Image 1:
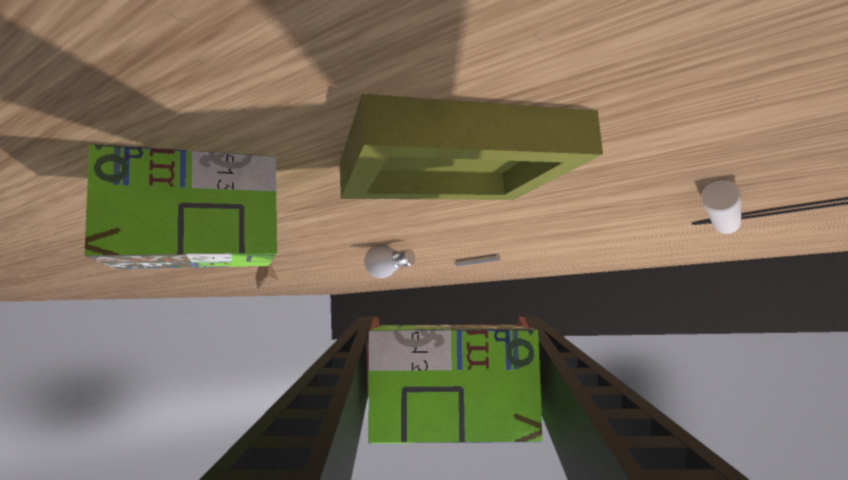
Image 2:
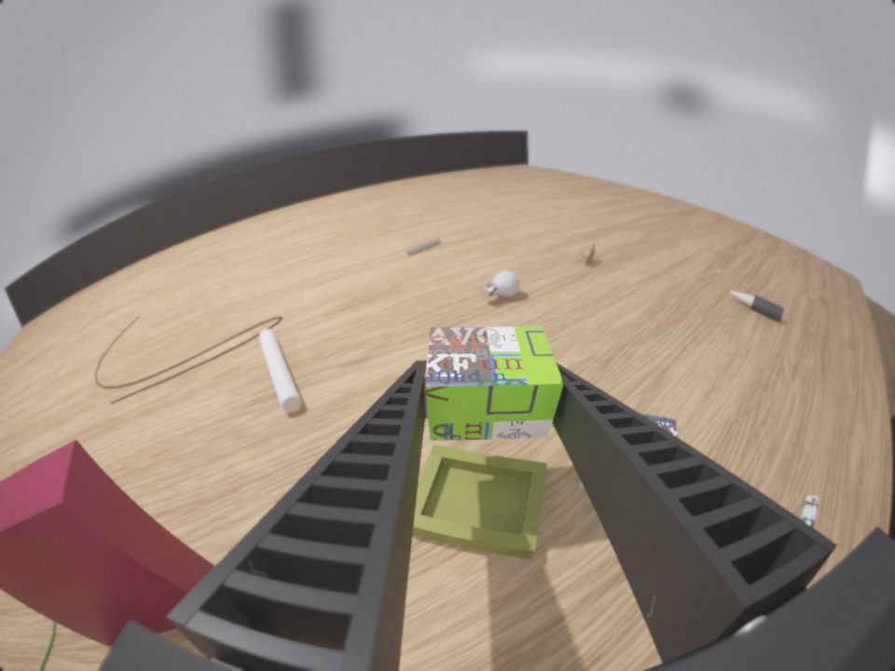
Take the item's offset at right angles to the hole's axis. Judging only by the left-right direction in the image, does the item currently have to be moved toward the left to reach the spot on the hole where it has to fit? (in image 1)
No

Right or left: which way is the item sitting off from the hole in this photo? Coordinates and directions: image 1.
left

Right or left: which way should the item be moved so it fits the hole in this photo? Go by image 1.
right

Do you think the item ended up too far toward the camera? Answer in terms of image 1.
No

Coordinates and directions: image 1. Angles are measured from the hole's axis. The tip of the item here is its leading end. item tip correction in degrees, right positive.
-3

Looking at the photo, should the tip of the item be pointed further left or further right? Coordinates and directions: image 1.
It should be pointed further left.
